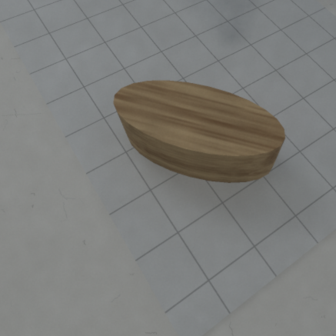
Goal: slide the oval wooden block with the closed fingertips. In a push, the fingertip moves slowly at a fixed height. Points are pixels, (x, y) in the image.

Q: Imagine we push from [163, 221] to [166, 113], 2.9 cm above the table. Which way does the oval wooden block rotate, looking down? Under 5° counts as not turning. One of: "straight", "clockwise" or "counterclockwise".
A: clockwise
